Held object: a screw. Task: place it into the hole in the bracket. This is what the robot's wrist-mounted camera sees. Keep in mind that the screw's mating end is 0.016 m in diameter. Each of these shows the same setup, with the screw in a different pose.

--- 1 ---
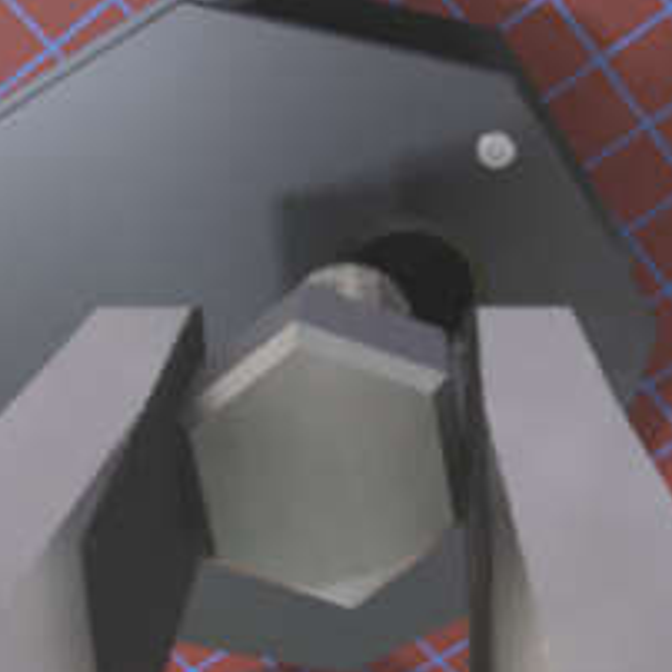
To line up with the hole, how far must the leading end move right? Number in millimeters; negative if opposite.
7

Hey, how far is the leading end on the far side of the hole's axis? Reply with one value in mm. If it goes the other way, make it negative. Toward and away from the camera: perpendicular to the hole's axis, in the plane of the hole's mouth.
4

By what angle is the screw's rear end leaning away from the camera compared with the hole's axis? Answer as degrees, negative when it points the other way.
-9

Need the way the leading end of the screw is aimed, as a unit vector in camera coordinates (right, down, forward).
[-0.02, -0.25, 0.97]

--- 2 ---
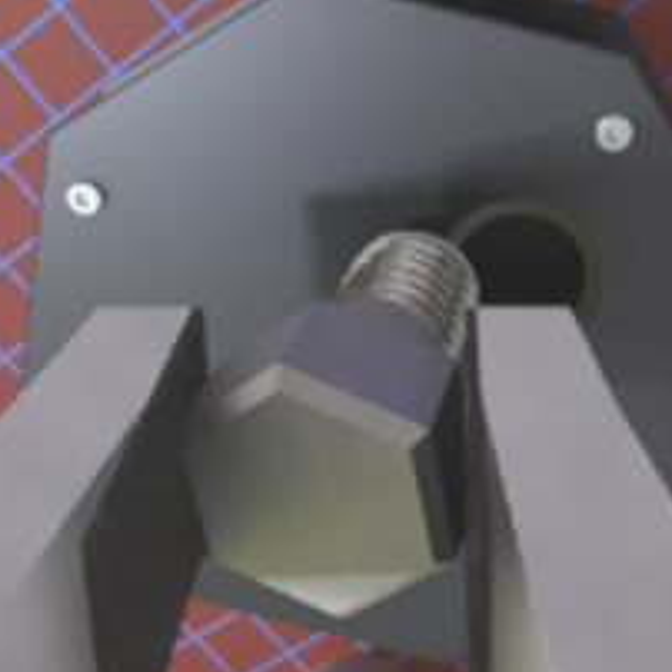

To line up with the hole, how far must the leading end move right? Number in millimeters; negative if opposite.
12

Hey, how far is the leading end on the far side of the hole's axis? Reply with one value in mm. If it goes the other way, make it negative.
2

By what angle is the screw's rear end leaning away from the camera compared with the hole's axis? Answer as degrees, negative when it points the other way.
4

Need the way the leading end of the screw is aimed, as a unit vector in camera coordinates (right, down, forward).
[0.21, -0.43, 0.88]

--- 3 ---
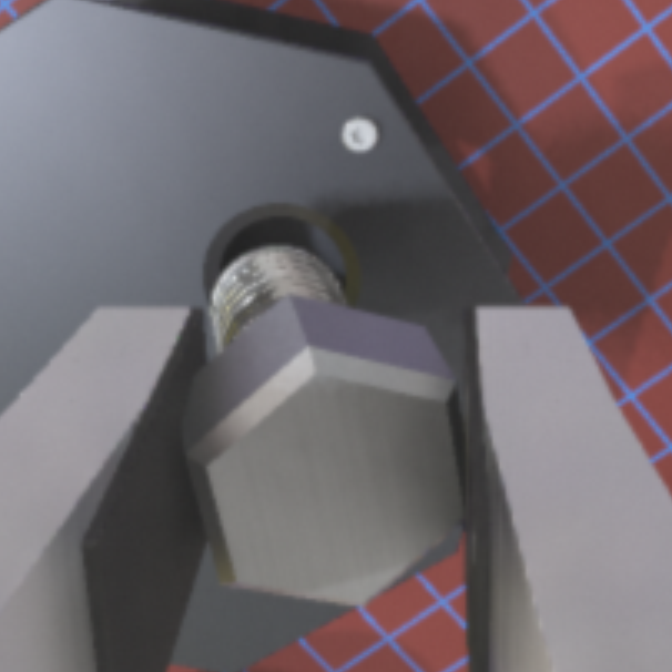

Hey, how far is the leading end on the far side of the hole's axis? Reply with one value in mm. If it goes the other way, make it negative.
0

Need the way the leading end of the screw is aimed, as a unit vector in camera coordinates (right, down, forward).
[-0.26, -0.35, 0.90]

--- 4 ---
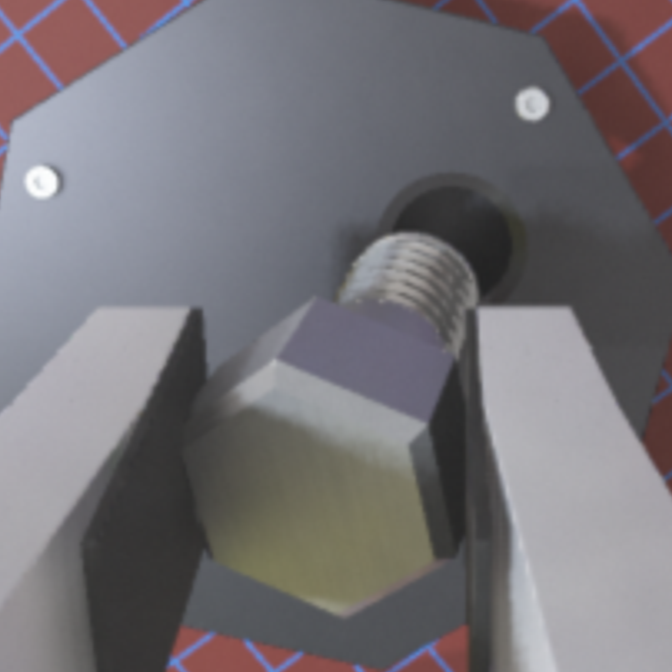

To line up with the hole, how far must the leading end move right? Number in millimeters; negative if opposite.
4

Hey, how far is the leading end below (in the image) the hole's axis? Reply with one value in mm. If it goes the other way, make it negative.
2

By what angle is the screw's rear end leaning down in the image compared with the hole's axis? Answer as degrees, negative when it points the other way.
15

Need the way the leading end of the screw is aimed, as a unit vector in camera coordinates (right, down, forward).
[0.21, -0.42, 0.88]

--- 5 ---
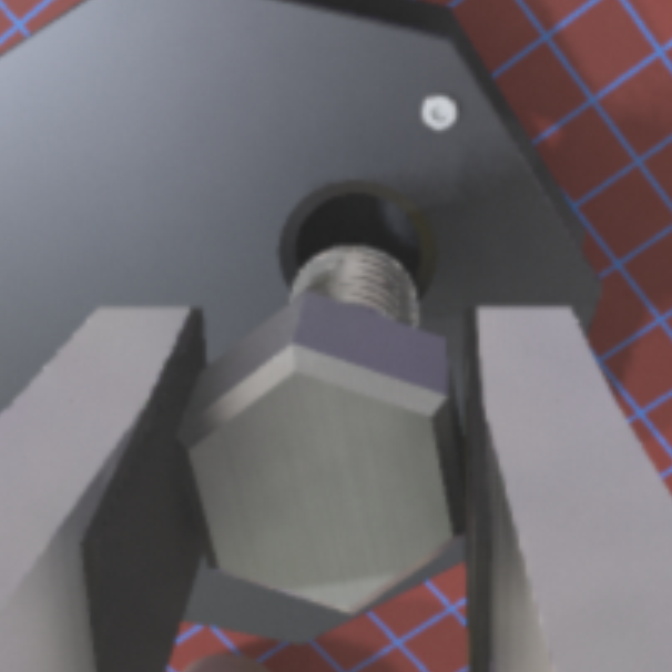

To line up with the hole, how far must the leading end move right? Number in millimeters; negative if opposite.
-1

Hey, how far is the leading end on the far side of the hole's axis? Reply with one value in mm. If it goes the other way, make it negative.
3

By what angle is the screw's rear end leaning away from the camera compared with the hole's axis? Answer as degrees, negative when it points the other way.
0

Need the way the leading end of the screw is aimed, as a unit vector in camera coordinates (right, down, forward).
[0.00, -0.35, 0.94]

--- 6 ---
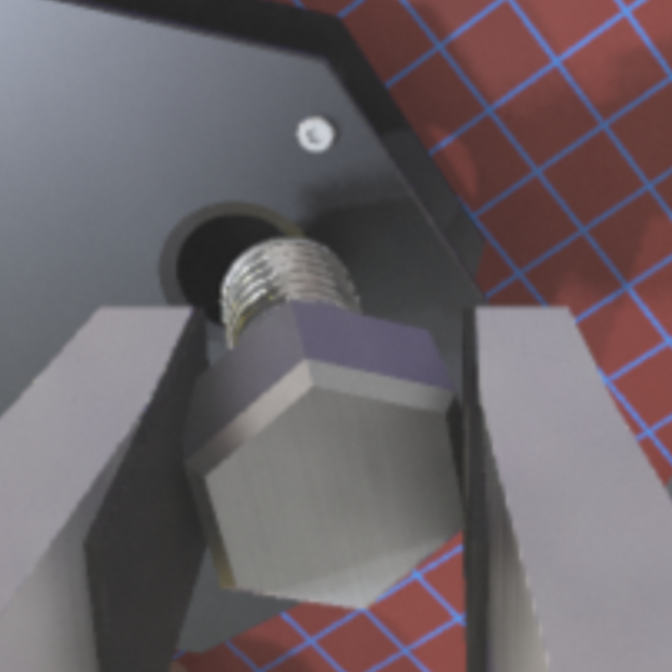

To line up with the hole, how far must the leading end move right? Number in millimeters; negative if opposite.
-6

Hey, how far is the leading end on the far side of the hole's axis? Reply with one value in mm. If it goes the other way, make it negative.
-2

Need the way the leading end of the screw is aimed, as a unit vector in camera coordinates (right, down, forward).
[-0.23, -0.40, 0.89]

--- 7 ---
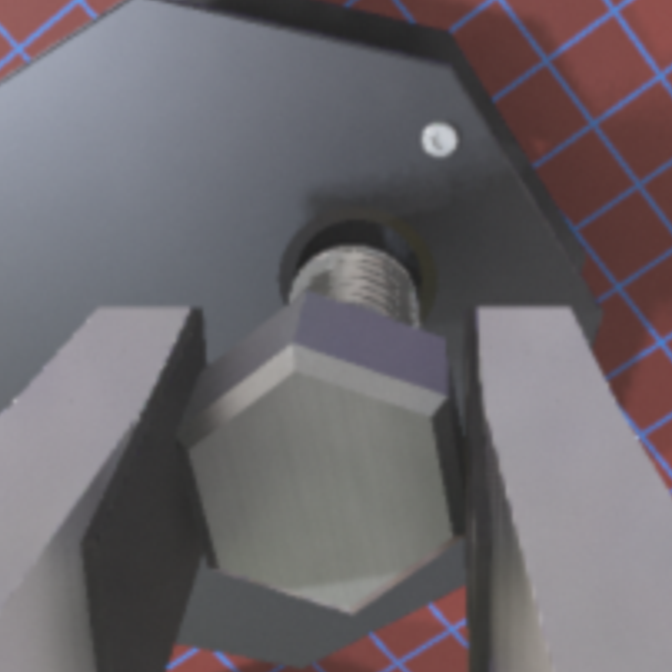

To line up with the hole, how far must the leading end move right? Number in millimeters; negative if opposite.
0

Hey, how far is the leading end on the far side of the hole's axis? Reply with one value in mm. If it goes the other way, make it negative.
0

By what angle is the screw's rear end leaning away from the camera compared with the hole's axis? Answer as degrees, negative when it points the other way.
0

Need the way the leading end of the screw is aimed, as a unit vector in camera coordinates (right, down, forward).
[0.00, -0.35, 0.94]

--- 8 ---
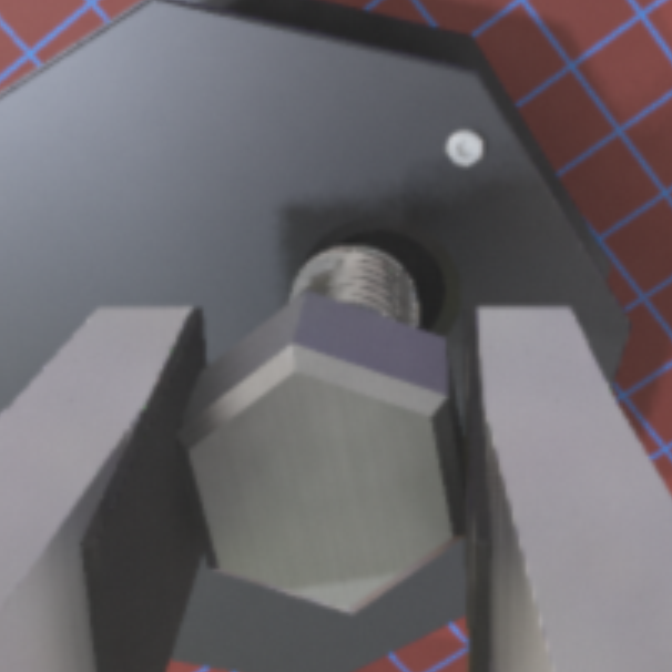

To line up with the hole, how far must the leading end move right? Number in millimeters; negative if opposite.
3

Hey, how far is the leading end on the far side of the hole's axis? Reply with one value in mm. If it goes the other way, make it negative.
1

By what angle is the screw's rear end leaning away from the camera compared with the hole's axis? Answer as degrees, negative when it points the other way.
0

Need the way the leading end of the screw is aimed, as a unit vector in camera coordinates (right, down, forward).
[0.00, -0.35, 0.94]
